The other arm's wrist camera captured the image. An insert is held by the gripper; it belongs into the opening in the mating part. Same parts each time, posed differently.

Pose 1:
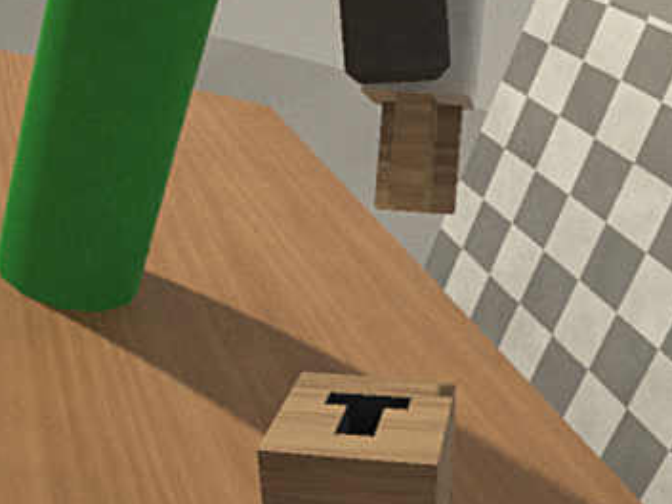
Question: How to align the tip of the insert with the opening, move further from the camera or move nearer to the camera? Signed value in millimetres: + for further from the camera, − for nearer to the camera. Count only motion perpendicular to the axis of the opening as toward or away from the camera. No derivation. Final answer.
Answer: -9.1
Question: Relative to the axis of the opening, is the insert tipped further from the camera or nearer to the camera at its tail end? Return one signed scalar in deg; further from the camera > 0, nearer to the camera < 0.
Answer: +17
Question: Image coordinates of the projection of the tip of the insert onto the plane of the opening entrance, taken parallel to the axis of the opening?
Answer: (411, 379)

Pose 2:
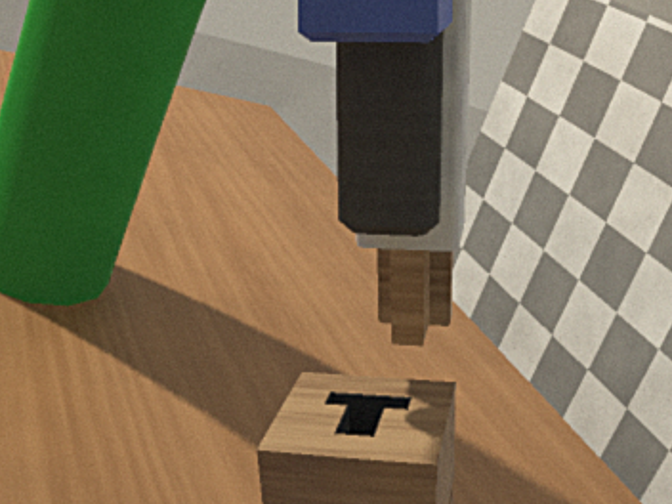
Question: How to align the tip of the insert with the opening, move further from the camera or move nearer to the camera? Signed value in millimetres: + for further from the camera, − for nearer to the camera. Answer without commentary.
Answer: -15.2
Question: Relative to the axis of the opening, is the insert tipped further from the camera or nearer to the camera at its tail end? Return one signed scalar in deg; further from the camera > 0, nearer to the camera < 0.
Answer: -1
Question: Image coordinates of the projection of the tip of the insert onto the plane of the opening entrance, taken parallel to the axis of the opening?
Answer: (412, 359)

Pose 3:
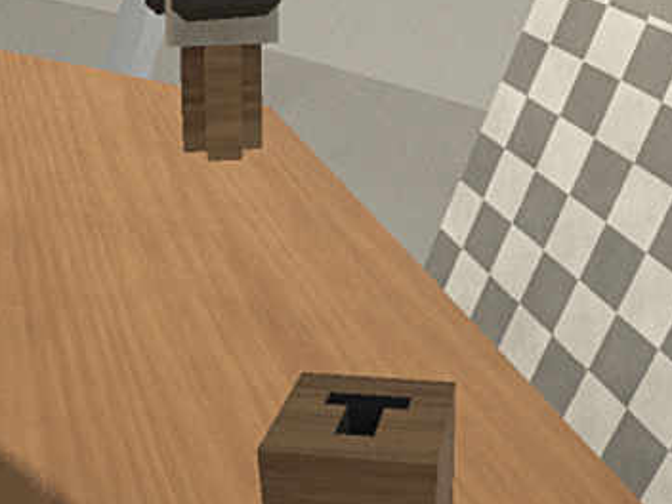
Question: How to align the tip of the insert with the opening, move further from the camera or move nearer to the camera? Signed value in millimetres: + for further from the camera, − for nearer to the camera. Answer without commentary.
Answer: -12.3
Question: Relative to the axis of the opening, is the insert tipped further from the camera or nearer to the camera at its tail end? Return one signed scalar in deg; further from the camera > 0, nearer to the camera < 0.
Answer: +1
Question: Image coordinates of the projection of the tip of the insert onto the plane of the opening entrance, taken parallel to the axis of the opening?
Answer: (239, 376)

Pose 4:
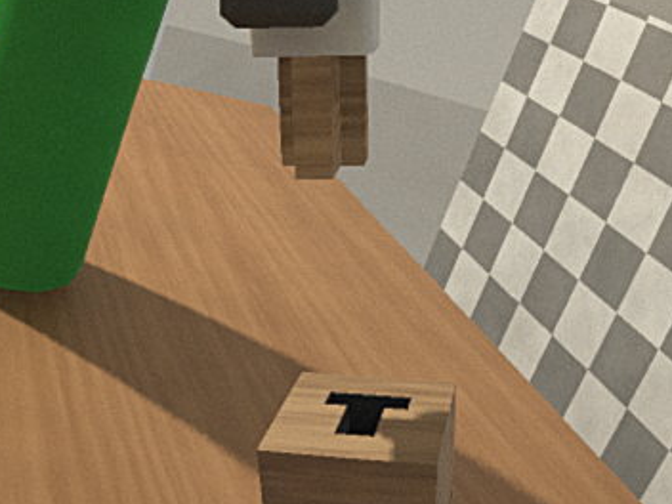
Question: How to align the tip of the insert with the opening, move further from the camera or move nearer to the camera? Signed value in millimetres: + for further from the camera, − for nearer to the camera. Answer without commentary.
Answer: -4.1
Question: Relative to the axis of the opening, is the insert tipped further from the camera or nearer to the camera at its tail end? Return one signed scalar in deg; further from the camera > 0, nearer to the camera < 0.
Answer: 0
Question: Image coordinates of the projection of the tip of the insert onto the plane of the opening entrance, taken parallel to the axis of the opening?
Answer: (329, 399)

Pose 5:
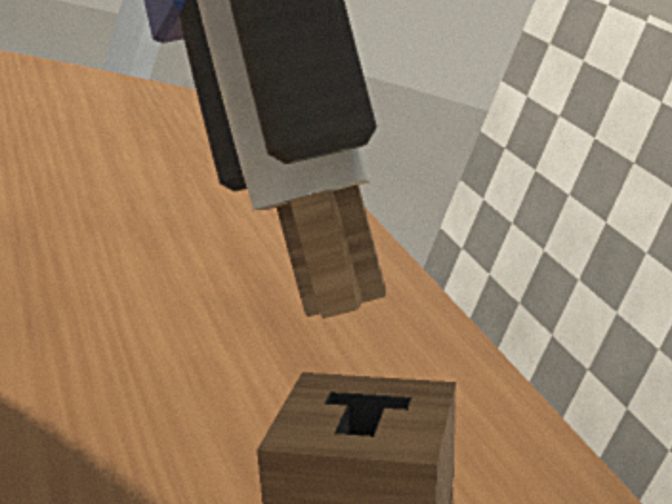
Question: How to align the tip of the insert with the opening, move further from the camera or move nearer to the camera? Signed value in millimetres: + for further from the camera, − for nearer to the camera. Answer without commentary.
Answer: -0.5
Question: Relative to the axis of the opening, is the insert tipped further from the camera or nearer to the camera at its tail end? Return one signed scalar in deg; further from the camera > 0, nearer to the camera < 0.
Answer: +16
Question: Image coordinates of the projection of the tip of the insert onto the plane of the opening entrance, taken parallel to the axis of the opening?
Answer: (348, 412)

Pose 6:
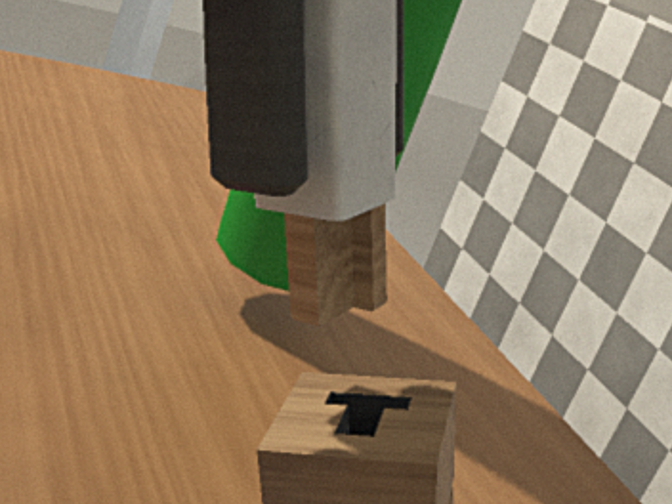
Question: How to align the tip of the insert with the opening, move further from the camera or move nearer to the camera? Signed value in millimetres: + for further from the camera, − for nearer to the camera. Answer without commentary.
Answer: -5.3
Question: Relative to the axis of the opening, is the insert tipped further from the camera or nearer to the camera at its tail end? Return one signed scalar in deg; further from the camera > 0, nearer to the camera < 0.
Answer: -1
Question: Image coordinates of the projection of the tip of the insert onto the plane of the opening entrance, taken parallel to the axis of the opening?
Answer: (333, 394)

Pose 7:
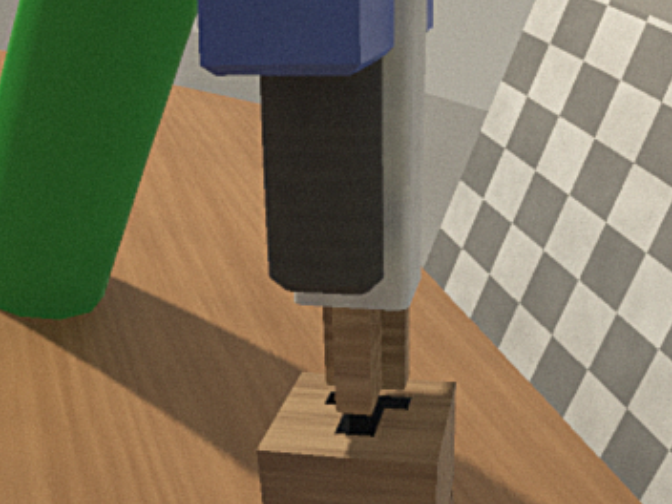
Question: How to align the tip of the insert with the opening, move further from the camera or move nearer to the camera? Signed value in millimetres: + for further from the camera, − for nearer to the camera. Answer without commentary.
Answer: 0.0
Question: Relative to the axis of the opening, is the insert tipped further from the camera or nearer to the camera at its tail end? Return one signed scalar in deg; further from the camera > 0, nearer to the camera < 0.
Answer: 0
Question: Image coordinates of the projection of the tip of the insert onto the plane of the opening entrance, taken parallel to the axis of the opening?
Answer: (362, 414)

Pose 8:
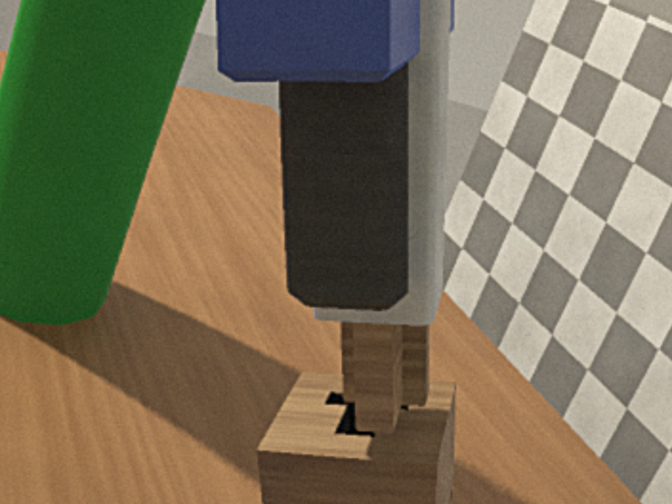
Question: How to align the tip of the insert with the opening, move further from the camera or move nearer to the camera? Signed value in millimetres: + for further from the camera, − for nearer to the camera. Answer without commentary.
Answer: +4.2
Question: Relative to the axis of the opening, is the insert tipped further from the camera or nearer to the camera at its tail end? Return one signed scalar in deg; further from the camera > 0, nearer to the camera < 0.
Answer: 0
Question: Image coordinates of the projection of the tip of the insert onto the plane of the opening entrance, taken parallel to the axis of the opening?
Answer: (382, 430)
